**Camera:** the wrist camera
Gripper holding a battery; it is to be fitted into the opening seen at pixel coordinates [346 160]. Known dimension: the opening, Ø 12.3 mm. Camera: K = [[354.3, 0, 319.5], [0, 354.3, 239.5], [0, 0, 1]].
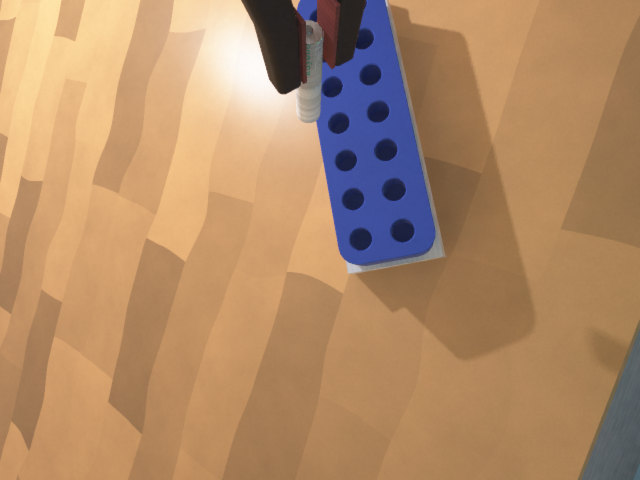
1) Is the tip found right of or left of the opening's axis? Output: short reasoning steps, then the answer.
Tip at (308, 113), opening at (346, 160)
Gap along the axis ≈ 46.1 mm
Pushed straight in, it lands at (333, 148)
Its miss has a component of 12.5 px left
Scale that way ≈ 1.73 px/mm
Offset = 12.5 / 1.73 = 7.2 mm
Answer: Left

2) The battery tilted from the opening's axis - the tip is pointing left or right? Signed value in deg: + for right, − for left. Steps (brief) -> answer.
Tip at (308, 113)
30 mm back along its center line: (307, 63)
If it were straight, that would be at (283, 77)
The difference has a component of 23.5 px right
At about 2.61 px/mm, that's 23.5 / 2.61 = 9.0 mm
Its tail end leans asin(9.0 / 30) = 17° that way, so its tip points left
Answer: -17

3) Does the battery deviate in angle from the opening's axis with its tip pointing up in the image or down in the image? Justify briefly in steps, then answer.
Tip at (308, 113)
30 mm back along its center line: (307, 63)
If it were straight, that would be at (283, 77)
The difference has a component of 12.5 px up in the image
At about 2.59 px/mm, that's 12.5 / 2.59 = 4.8 mm
Its tail end leans asin(4.8 / 30) = 9° that way, so its tip points down in the image
Answer: Down

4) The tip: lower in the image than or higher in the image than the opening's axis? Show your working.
Tip at (308, 113), opening at (346, 160)
Gap along the axis ≈ 46.1 mm
Pushed straight in, it lands at (333, 148)
Its miss has a component of 13.0 px up in the image
Scale that way ≈ 1.71 px/mm
Offset = 13.0 / 1.71 = 7.6 mm
Answer: Higher
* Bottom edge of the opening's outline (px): (346, 171)
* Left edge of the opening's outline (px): (335, 161)
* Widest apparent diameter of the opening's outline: 22 px
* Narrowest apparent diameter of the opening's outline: 20 px
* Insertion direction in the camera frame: [0.28, 0.10, 0.96]
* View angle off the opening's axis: 22 degrees
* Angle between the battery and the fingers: 0 degrees
